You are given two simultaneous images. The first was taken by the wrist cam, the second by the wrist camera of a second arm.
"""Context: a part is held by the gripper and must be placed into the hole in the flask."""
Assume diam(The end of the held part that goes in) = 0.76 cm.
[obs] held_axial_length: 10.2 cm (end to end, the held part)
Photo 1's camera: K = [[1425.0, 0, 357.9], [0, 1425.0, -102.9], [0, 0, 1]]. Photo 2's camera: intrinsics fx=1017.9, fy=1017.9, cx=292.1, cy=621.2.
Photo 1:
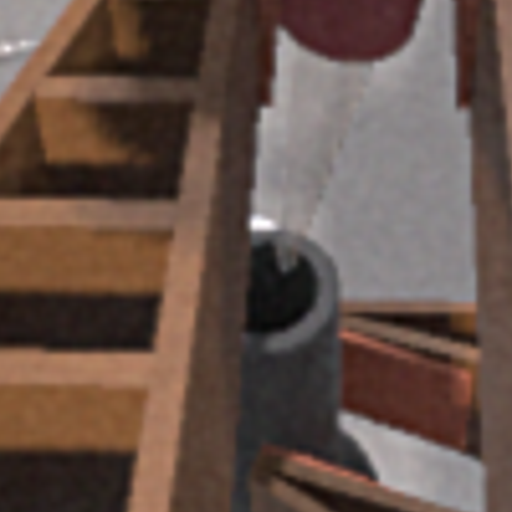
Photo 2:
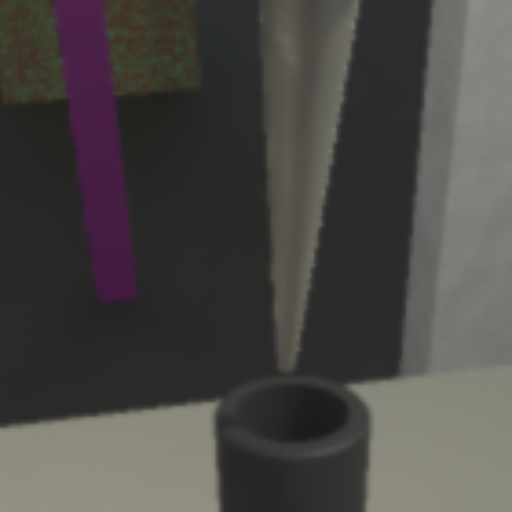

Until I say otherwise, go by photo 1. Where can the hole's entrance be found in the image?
(265, 287)
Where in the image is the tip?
(285, 264)
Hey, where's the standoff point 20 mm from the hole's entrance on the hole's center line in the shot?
(257, 162)
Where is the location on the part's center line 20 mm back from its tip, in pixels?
(316, 133)
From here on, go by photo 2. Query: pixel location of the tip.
(285, 366)
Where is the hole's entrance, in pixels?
(292, 412)
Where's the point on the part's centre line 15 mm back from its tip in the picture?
(295, 209)
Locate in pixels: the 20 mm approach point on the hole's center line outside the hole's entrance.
(292, 201)
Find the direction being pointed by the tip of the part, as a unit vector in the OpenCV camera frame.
[-0.06, 0.64, 0.77]
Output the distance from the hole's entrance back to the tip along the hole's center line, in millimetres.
6 mm
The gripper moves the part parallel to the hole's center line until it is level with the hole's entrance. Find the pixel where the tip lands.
(286, 426)
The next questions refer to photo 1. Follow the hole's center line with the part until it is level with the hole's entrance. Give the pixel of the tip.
(287, 300)
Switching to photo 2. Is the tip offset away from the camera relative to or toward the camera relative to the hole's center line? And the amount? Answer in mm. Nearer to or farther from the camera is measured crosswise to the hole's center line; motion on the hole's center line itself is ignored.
toward, 3 mm
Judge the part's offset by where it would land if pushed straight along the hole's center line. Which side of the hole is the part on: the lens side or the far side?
the lens side
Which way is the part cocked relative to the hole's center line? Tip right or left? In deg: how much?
left, 3°
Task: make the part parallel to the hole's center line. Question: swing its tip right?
yes
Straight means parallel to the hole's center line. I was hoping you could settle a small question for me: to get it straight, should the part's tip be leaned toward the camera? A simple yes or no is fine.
Yes
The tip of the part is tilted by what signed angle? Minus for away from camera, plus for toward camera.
-9°
